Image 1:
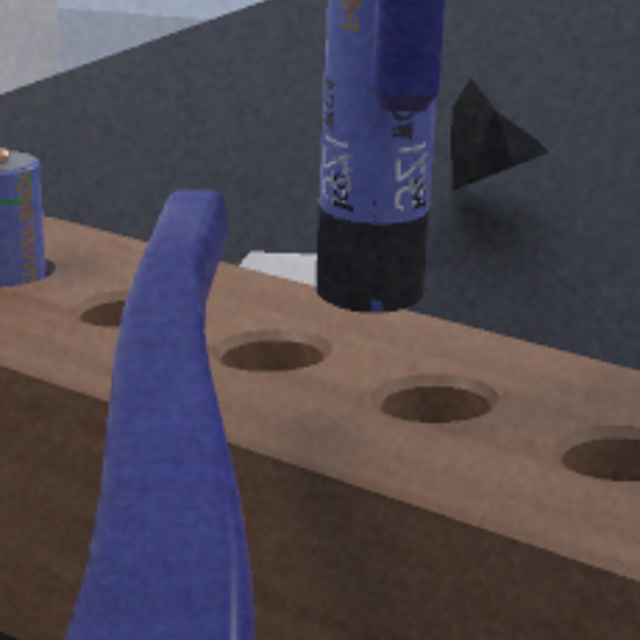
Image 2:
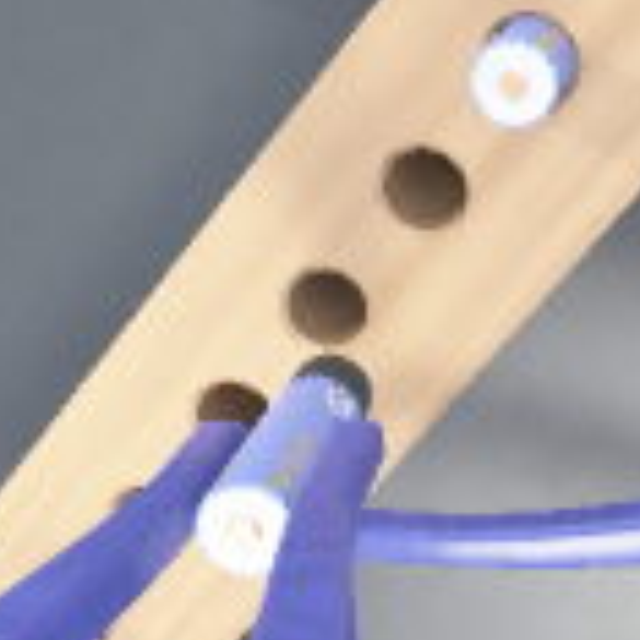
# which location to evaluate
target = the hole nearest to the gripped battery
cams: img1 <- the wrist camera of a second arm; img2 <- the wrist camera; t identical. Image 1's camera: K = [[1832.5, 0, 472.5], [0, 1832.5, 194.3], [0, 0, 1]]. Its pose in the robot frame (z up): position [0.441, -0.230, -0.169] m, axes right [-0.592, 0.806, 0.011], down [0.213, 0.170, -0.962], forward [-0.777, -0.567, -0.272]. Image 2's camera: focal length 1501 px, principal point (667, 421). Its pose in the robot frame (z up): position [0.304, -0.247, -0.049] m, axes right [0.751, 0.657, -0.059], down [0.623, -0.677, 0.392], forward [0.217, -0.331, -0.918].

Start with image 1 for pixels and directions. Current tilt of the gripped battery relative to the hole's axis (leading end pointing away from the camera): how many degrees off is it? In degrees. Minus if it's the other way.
3.6
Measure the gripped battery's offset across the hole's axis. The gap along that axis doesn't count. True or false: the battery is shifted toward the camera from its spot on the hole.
True
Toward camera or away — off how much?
4.1 mm toward the camera.
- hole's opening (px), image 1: (435, 397)
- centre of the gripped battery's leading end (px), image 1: (369, 294)
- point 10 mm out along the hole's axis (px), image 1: (435, 304)
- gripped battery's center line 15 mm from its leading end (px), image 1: (377, 147)
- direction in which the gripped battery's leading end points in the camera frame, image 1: [-0.07, 0.94, 0.33]
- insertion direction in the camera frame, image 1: [-0.01, 0.96, 0.27]
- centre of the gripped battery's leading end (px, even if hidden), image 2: (332, 391)
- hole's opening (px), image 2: (325, 310)
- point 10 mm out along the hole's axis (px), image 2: (304, 335)
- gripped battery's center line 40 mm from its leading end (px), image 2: (254, 515)
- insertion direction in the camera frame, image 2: [0.06, -0.39, 0.92]
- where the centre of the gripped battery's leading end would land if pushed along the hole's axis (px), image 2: (356, 357)
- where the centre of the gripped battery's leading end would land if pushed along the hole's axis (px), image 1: (369, 413)
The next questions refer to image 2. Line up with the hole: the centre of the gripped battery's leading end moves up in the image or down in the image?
up
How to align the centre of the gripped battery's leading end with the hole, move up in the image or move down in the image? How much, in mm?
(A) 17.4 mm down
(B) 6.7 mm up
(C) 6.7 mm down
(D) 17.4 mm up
B
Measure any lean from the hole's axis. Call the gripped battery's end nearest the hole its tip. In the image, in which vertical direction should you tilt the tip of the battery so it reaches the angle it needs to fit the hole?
Up
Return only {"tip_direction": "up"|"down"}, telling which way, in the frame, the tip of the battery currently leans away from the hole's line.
{"tip_direction": "down"}
